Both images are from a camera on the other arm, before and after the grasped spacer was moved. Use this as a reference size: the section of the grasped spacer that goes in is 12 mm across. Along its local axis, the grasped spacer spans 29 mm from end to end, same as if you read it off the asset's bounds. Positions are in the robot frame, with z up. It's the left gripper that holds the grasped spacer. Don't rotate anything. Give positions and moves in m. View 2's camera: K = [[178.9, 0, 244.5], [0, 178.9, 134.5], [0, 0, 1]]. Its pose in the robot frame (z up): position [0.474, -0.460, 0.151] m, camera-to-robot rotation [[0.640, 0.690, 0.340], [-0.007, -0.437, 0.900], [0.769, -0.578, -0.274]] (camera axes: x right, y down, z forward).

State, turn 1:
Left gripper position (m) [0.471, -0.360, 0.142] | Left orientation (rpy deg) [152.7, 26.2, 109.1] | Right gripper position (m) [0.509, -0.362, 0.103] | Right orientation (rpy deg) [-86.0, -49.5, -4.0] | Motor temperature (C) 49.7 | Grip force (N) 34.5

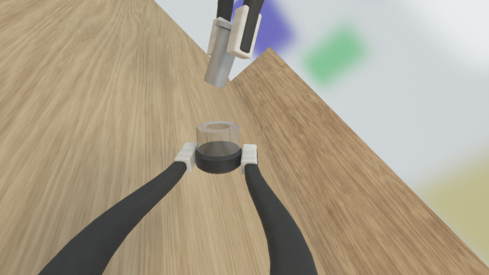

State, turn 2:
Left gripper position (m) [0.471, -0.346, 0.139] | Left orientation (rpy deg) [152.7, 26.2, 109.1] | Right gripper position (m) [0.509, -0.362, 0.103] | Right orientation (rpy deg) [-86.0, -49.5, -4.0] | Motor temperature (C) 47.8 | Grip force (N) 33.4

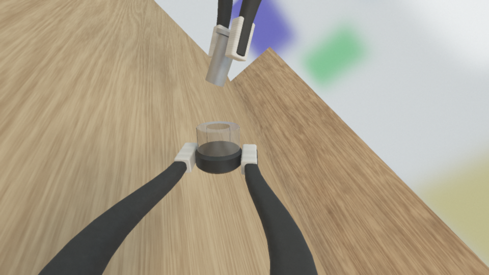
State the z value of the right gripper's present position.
0.103 m
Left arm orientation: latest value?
[152.7, 26.2, 109.1]
